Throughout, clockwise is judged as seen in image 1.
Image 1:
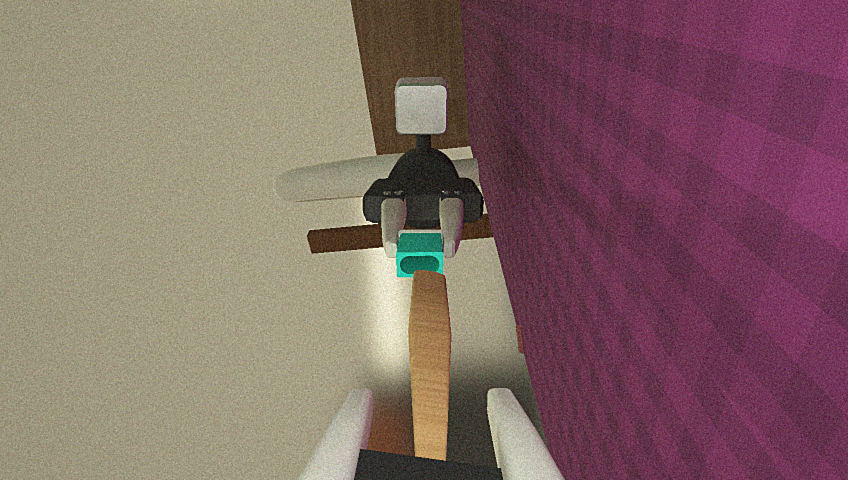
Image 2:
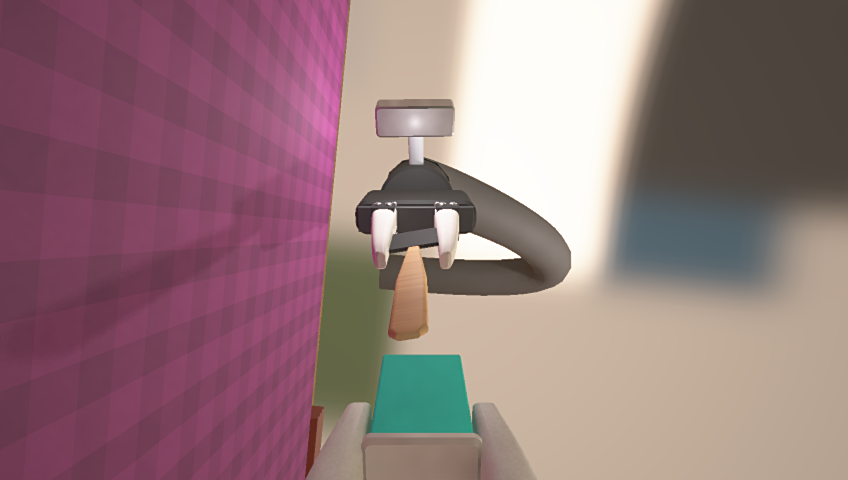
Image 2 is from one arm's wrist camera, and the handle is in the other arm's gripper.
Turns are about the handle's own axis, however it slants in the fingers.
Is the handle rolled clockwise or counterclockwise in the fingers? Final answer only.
Clockwise
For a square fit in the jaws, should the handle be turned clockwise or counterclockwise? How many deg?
Counterclockwise, 9.5°
